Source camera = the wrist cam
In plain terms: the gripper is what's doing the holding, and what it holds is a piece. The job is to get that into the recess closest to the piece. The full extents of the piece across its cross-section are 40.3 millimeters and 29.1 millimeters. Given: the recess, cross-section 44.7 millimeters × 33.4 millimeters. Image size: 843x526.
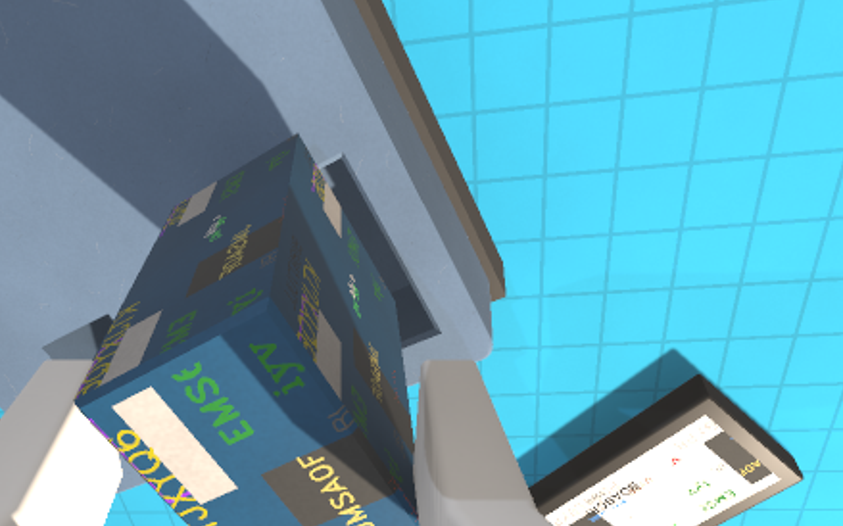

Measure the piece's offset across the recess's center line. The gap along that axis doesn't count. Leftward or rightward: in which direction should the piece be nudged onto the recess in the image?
Rightward

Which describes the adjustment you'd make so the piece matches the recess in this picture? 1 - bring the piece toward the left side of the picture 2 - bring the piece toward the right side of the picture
2

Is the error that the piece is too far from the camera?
No

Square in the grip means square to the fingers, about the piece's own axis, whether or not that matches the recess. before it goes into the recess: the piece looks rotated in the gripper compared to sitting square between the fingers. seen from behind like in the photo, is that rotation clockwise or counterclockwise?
counterclockwise

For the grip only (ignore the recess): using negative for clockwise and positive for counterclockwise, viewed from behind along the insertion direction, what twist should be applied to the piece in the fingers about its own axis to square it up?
-29°

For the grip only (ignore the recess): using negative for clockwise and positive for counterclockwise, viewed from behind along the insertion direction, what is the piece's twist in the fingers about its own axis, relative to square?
29°

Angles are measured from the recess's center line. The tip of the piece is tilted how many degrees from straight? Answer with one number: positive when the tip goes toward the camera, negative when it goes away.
-6°

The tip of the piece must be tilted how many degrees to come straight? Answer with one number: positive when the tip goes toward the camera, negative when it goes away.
+6°

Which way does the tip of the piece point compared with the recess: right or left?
Left

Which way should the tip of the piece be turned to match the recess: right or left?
Right
